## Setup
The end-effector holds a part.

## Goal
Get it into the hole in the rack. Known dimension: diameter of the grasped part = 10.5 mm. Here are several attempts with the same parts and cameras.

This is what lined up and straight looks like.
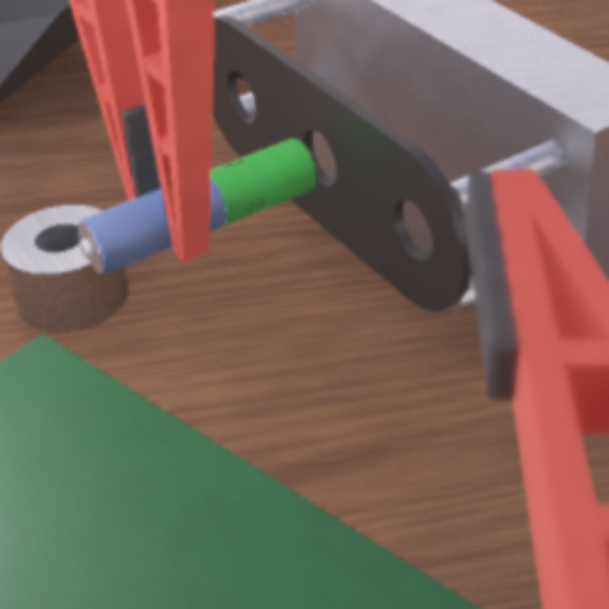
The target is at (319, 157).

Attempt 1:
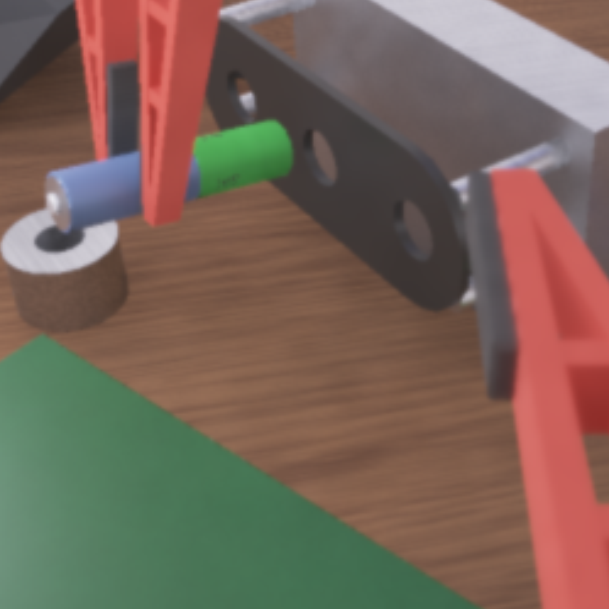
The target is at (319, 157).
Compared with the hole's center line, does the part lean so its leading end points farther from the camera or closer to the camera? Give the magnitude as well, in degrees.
7 degrees farther

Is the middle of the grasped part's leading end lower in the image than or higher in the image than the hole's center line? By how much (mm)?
4.5 mm higher

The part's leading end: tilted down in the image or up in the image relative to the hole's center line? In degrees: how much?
6 degrees down
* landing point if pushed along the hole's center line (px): (318, 132)

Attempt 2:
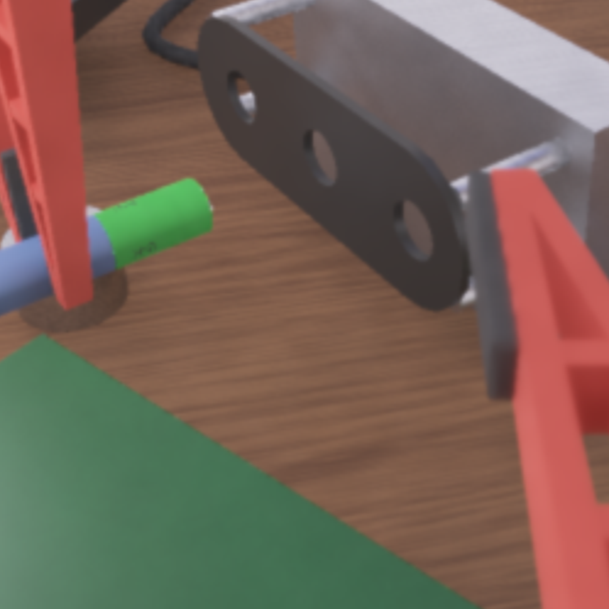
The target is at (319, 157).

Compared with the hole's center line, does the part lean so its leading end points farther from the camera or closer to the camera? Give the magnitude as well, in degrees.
0 degrees

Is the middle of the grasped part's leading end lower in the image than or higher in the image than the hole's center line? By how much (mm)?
0.0 mm

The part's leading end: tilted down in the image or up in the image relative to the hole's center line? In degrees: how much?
0 degrees
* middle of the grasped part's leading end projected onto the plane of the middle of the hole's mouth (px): (319, 157)

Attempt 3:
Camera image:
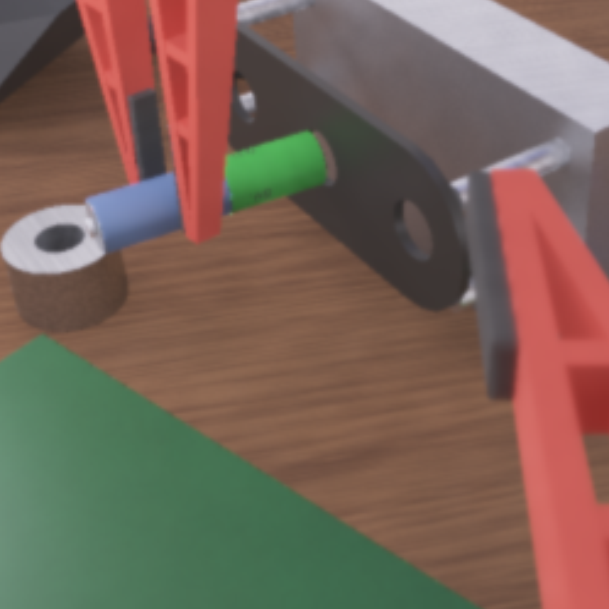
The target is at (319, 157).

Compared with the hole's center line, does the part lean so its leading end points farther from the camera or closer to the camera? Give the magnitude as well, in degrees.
6 degrees closer

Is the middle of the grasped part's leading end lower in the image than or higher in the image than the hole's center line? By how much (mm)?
0.3 mm higher

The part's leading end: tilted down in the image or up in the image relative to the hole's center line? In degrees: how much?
4 degrees down
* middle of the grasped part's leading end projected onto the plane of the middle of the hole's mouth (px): (319, 155)

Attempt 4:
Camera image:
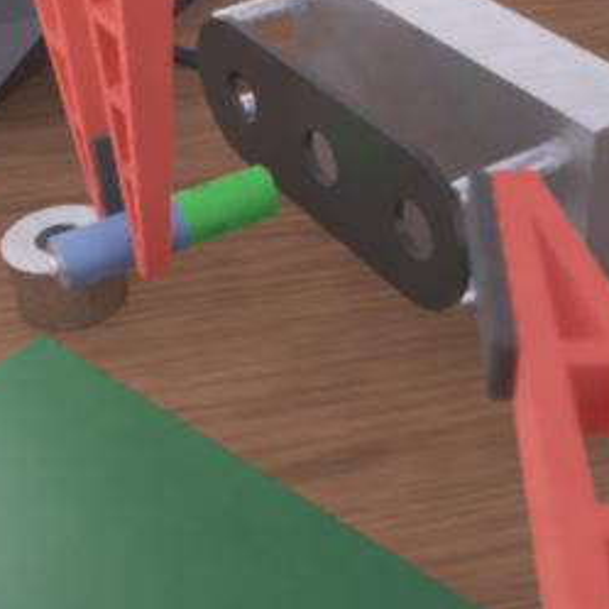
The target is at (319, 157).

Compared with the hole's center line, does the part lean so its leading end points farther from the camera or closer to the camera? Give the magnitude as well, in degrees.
1 degree closer

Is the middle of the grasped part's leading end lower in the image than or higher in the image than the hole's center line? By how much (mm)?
2.1 mm lower

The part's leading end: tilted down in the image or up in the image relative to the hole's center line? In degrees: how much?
2 degrees down
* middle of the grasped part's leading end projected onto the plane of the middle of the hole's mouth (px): (298, 177)

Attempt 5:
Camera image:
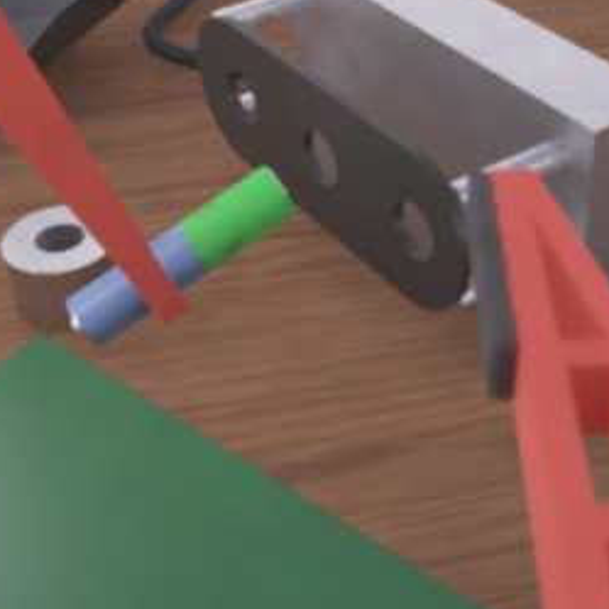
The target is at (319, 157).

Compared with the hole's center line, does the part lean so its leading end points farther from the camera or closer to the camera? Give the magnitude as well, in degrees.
17 degrees closer

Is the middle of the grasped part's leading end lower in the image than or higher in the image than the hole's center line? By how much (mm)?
2.8 mm lower

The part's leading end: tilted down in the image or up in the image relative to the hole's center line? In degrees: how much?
12 degrees up
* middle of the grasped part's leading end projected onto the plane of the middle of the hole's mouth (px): (329, 169)

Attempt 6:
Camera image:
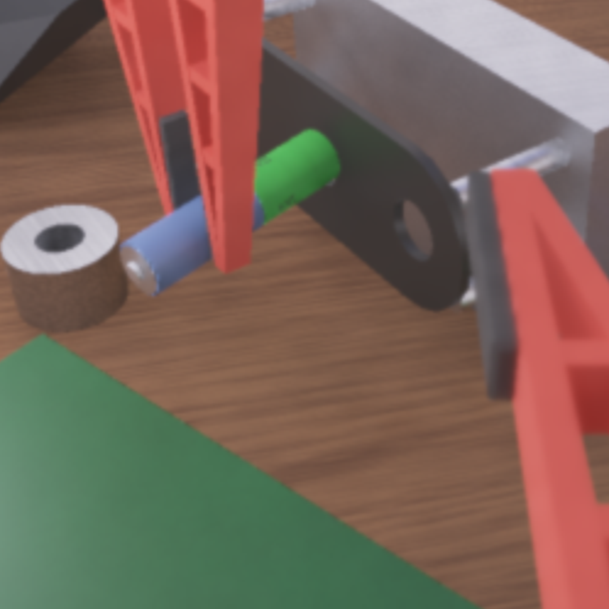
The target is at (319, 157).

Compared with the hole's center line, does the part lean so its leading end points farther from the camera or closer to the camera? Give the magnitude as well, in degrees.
8 degrees farther

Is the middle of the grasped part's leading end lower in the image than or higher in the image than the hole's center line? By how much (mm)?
0.5 mm higher

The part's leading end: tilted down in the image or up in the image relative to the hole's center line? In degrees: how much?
9 degrees up
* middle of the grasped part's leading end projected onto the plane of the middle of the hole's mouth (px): (326, 152)

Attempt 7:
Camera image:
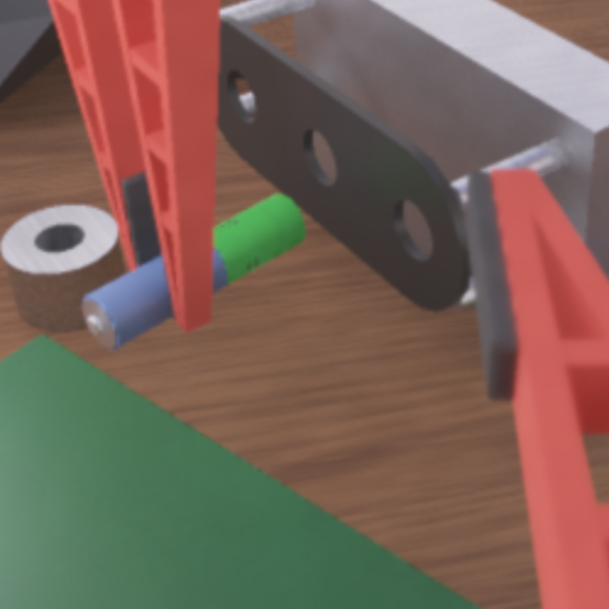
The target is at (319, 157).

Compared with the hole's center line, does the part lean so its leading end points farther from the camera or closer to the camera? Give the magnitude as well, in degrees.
9 degrees farther

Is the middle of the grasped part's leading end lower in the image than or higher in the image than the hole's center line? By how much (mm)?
8.6 mm lower

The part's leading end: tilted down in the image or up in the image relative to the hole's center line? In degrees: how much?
5 degrees up
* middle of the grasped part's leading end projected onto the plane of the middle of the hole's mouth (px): (328, 202)
